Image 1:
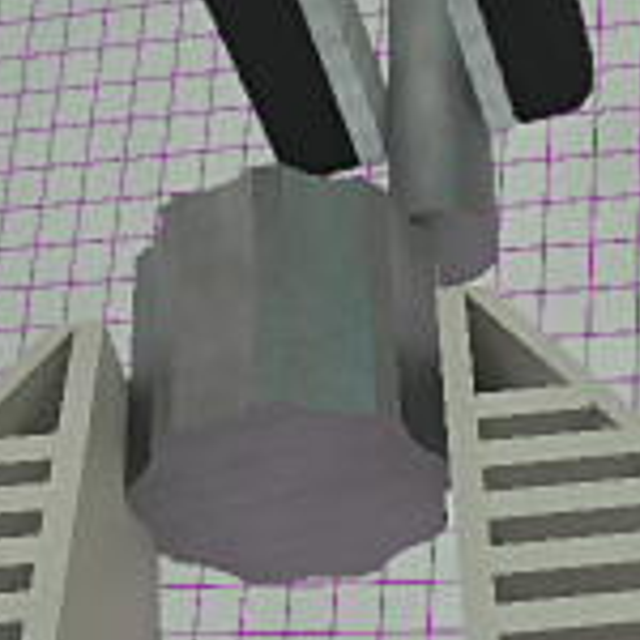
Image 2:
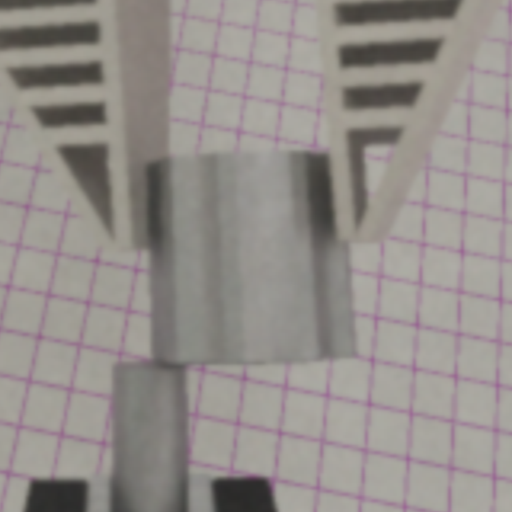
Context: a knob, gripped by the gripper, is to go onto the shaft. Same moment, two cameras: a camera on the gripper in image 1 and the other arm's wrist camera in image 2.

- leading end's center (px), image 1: [288, 269]
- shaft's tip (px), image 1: [443, 248]
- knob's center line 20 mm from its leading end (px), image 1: [293, 479]
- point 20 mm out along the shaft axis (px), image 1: [449, 448]
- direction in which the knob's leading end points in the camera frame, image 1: [-0.09, -0.82, 0.56]
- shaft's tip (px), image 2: [150, 365]
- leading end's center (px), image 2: [255, 358]
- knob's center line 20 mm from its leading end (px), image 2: [245, 176]
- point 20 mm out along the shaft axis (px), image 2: [150, 183]
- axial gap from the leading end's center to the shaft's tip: 1 mm
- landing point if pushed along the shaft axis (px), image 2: [255, 367]
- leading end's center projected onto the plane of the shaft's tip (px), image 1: [289, 261]

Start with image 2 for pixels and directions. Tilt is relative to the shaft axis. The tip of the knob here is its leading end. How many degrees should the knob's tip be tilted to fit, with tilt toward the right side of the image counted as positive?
-2°

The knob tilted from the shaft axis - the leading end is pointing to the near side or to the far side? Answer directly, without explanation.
near side

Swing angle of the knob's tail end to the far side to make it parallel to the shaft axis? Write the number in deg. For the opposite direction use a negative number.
-3

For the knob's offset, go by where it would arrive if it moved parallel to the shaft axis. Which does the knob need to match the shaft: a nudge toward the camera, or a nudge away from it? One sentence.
It needs a nudge away from the camera.

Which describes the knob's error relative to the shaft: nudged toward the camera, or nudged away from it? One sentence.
It's nudged toward the camera.

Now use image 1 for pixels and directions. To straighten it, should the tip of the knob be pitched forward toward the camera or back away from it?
The tip should be pitched back away from the camera.
